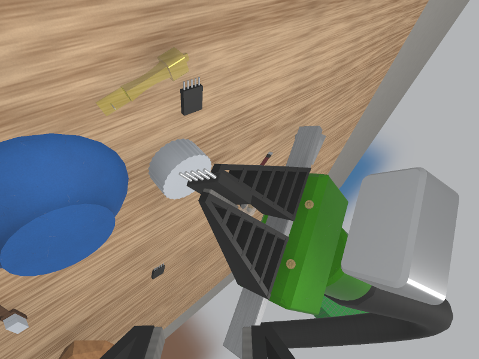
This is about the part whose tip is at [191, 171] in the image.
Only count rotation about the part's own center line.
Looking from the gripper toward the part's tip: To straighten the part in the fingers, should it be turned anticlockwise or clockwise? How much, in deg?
Anticlockwise, 11°
